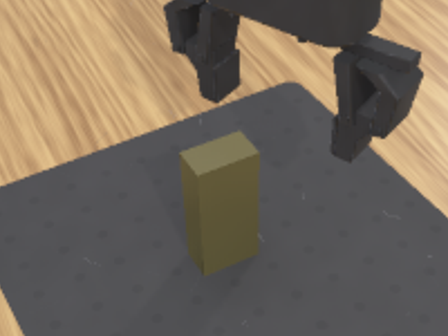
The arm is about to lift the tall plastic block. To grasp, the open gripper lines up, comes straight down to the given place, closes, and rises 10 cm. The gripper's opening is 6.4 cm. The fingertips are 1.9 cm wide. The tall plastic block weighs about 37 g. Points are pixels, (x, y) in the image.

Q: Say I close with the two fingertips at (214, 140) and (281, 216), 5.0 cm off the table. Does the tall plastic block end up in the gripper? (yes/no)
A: yes
